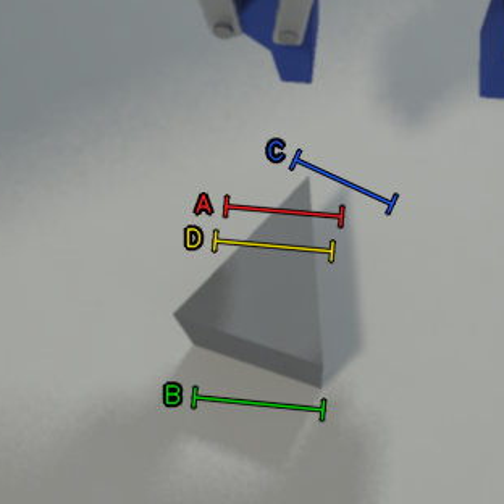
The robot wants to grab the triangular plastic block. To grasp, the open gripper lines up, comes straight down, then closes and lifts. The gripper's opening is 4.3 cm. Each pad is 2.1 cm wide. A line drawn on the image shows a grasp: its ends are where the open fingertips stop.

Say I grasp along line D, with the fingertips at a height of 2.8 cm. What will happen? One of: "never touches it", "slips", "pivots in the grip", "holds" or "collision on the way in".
holds
